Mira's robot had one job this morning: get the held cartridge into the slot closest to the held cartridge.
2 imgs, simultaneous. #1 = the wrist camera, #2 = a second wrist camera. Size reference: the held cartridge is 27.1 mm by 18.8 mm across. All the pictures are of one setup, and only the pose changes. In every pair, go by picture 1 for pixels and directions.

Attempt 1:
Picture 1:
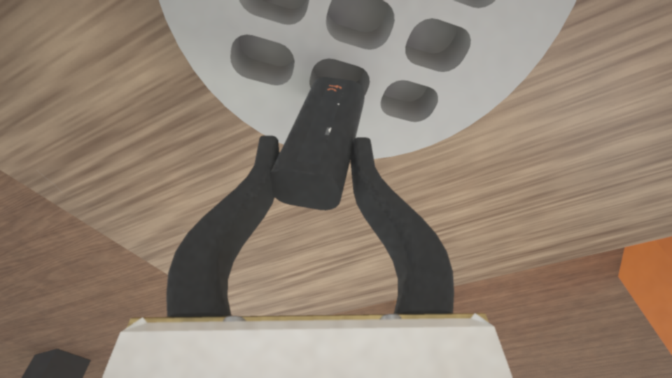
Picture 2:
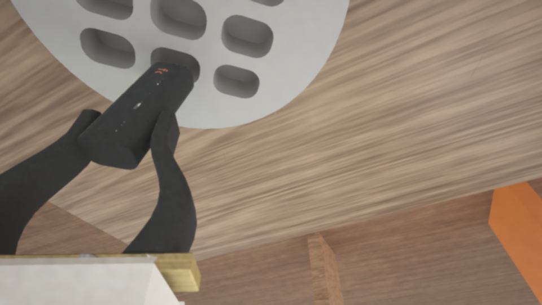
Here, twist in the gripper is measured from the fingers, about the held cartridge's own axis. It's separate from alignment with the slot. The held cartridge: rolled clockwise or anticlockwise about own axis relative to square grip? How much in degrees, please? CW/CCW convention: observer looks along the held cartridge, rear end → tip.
0°

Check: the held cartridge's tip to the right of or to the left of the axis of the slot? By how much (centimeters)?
left, 0.11 cm

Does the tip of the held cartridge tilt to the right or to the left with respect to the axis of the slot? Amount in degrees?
right, 11°
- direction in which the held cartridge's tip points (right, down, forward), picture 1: [0.18, -0.69, 0.70]

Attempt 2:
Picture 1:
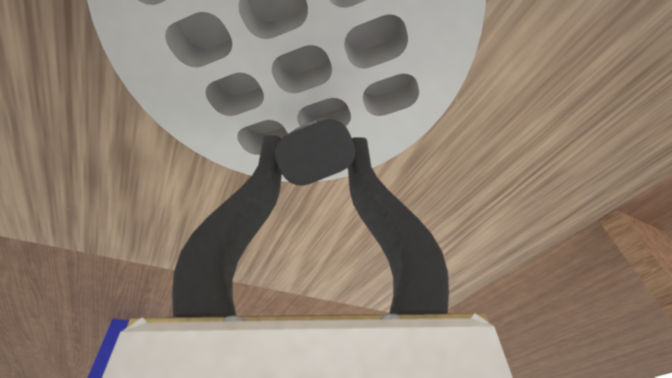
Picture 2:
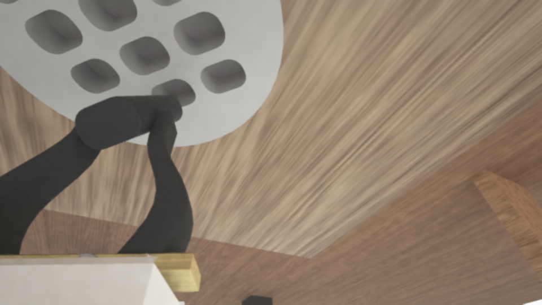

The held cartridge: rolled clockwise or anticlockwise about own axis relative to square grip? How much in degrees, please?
anticlockwise, 23°

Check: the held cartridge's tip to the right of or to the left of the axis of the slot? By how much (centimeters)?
left, 0.46 cm

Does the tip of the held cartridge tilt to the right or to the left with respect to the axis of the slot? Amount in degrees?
0°
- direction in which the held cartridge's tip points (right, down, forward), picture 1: [-0.05, -0.21, 0.98]

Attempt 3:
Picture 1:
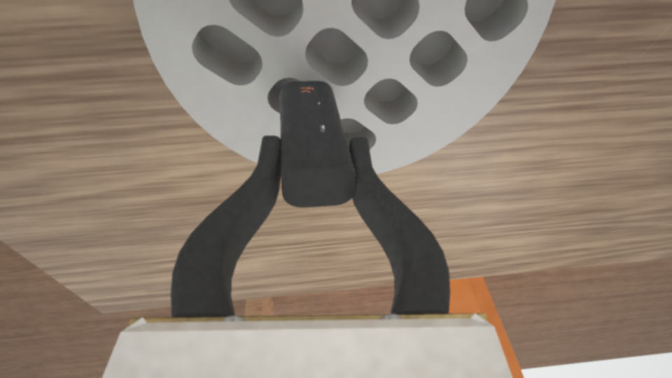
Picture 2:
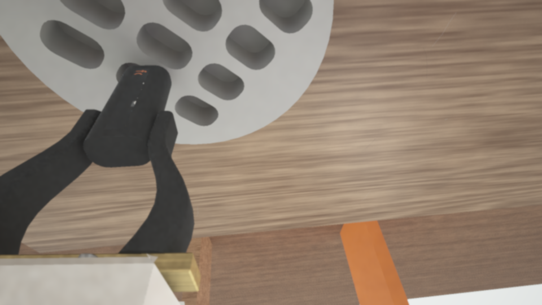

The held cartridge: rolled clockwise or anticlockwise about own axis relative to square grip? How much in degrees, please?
0°

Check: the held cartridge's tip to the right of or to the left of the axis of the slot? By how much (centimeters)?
right, 0.50 cm

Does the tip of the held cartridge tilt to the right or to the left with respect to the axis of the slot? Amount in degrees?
left, 2°
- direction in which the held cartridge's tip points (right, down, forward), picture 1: [-0.13, -0.67, 0.73]
